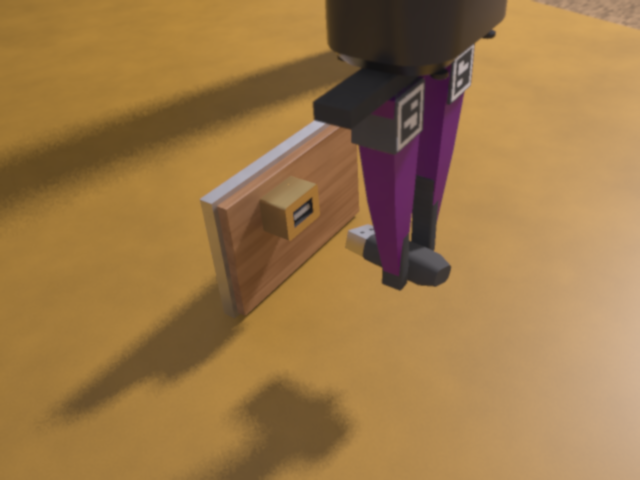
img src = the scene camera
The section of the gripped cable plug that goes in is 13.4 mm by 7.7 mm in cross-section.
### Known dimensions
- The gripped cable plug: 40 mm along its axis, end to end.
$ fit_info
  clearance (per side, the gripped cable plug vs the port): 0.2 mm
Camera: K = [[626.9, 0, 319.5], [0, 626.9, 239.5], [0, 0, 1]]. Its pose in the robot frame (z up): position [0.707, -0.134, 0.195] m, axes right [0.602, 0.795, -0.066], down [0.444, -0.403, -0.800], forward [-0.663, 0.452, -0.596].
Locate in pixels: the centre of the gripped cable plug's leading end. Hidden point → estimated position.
[356, 235]
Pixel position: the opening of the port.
[303, 212]
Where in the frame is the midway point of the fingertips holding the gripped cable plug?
[409, 266]
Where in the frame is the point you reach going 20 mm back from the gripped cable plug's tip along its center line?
[397, 254]
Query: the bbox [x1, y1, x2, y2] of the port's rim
[292, 196, 313, 228]
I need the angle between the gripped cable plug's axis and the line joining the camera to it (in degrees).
59
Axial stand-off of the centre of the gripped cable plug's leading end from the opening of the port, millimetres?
29.1 mm
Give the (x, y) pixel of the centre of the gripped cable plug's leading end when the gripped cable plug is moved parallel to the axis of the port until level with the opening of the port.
[298, 215]
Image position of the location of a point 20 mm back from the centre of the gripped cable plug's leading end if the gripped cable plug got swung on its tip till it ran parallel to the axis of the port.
[400, 251]
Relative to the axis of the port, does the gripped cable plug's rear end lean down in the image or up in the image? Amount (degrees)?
5 deg down
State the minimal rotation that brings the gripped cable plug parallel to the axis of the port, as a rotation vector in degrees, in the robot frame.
[0, -1, 6]
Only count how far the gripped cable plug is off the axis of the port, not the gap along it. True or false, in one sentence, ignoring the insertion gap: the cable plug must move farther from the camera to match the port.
True, it must move farther from the camera.
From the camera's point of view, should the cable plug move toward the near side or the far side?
Toward the far side.
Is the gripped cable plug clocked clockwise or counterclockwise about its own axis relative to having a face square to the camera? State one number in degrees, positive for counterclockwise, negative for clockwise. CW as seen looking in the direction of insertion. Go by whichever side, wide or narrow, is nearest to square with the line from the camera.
26
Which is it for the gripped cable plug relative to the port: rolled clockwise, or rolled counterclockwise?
clockwise
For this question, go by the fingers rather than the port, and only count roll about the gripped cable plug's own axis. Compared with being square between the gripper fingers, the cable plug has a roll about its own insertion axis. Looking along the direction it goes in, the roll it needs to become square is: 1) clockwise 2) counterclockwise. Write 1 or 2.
2
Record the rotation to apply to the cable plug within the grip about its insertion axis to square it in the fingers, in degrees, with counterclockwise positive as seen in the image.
+18°
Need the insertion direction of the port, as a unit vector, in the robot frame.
[-0.95, -0.30, 0.00]
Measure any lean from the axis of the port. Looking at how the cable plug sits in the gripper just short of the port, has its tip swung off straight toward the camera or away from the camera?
Its tip has swung 4° away from the camera.
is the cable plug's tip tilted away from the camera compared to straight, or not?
yes
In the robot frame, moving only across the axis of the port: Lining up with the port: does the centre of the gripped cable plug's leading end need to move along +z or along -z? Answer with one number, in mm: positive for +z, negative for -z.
-0.5
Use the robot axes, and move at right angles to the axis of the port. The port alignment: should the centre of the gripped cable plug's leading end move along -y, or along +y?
+y
